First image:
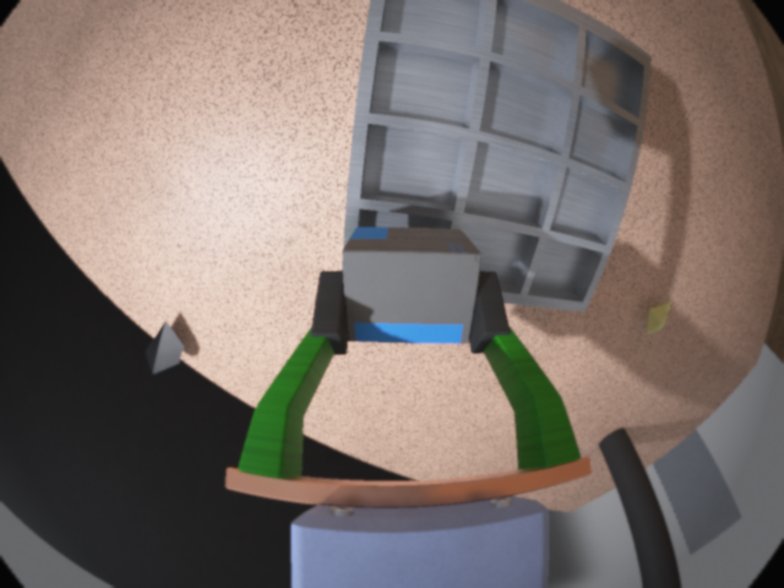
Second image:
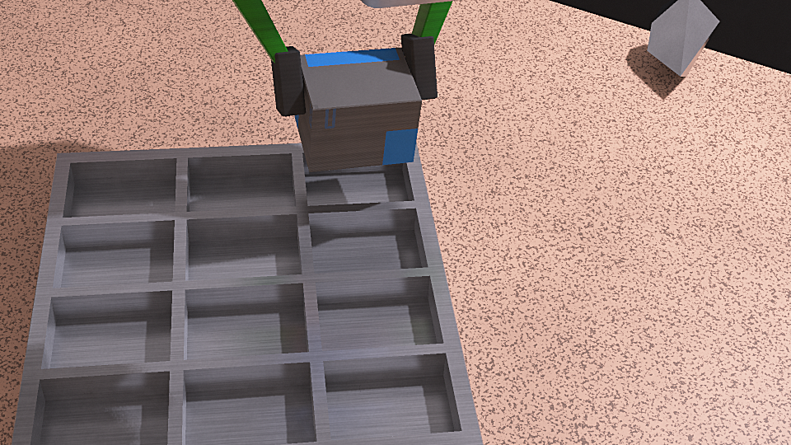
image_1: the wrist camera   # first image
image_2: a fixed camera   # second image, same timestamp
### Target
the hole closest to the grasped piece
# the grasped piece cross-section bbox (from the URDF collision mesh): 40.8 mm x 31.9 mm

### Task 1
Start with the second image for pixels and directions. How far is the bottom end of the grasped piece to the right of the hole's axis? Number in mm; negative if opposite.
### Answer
-2.0

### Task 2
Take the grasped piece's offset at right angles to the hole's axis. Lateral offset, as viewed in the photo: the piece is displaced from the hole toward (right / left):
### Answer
Left

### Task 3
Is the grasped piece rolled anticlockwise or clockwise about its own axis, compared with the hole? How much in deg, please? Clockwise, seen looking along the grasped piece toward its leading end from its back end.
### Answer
Anticlockwise, 7 deg

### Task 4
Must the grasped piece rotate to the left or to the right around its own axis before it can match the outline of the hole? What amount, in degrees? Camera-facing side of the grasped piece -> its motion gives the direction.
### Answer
Left, 7 deg

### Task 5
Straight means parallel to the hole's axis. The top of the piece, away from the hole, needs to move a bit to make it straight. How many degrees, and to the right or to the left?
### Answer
3° to the left

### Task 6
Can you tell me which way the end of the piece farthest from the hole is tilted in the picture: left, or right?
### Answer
Right

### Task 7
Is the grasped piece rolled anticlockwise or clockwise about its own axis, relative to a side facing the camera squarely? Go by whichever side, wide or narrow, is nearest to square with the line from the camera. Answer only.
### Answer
Anticlockwise

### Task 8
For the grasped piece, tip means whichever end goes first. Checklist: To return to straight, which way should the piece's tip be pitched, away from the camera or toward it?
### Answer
The tip should be pitched 4° toward the camera.
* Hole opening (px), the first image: [401, 248]
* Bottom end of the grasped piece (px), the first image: [408, 265]
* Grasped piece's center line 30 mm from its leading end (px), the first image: [410, 299]
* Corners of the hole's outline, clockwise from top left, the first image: [359, 208], [452, 220], [438, 284], [353, 275]
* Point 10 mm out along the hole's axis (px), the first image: [402, 256]
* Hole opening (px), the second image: [357, 176]
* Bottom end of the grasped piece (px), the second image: [353, 139]
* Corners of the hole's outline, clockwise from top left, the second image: [302, 152], [403, 148], [414, 200], [307, 205]
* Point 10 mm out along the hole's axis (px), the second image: [357, 156]
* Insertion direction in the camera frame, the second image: [-0.04, 0.74, 0.67]
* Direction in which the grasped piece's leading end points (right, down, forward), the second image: [-0.09, 0.69, 0.72]
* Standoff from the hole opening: 18.7 mm
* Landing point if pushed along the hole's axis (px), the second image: [352, 176]
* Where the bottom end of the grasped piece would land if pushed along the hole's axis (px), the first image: [405, 248]

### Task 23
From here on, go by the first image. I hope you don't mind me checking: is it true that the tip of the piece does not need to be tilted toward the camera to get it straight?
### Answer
No

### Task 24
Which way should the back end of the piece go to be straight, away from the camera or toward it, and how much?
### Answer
Away from the camera, 5 degrees.
